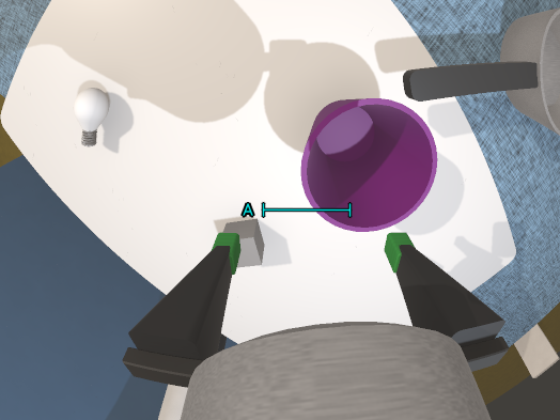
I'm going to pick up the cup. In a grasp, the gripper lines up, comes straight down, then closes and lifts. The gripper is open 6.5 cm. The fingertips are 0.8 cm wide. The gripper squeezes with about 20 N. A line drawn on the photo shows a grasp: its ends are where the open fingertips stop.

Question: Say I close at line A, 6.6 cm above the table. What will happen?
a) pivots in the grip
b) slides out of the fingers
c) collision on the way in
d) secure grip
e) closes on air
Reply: c
